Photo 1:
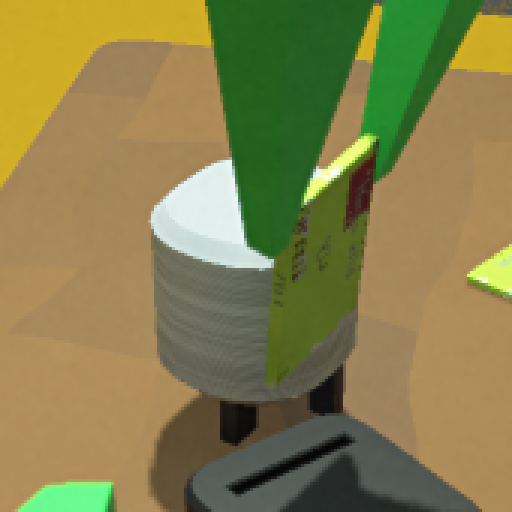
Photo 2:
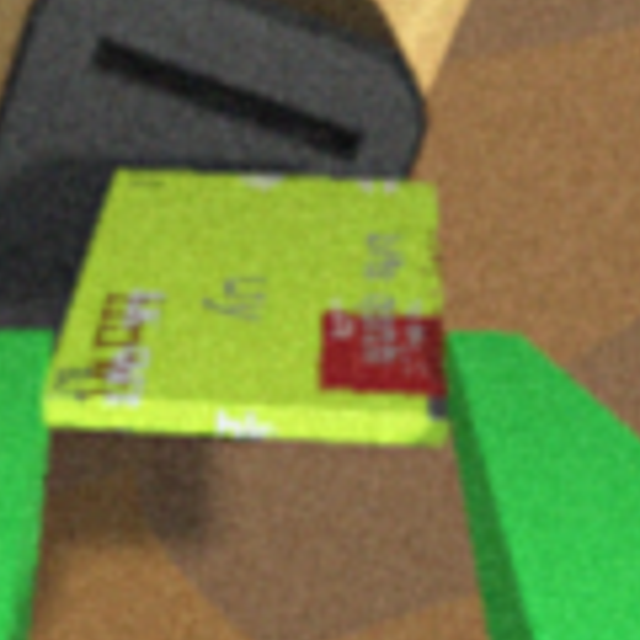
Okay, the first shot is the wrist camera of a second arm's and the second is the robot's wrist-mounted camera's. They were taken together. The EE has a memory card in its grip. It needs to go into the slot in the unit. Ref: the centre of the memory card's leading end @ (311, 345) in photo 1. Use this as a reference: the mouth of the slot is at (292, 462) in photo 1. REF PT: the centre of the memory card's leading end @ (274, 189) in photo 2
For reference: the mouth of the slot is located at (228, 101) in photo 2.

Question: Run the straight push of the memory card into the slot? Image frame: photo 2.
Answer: Not yet. Tilt the memory card's back end 6° right and 7° towards the camera, pivoting on its leading end. Turn it 20° clockwise, as seen from its back end. Shift the memory card 3.1 mm left and 1.4 mm towards the camera. Then slide it straight in.
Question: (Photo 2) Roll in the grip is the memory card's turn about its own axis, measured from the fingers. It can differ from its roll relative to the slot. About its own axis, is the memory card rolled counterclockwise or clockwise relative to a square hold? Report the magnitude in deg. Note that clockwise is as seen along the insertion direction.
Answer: 0°
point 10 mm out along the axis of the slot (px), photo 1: (293, 413)
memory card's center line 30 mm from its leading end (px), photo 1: (329, 184)
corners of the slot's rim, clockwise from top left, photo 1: (228, 486), (345, 433), (354, 440), (237, 494)
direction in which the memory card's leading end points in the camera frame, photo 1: [-0.10, 0.65, 0.75]
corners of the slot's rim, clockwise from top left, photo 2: (101, 40), (361, 135), (350, 160), (92, 67)
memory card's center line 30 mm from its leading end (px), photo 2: (245, 403)
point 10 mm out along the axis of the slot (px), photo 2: (229, 133)
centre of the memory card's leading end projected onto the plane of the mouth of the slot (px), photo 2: (264, 113)
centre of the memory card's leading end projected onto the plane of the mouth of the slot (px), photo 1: (308, 454)
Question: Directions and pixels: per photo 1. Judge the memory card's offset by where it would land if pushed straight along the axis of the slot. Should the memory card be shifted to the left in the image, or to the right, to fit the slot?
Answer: It should be shifted to the left.
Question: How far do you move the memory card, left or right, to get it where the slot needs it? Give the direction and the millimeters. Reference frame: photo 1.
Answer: 2.6 mm left
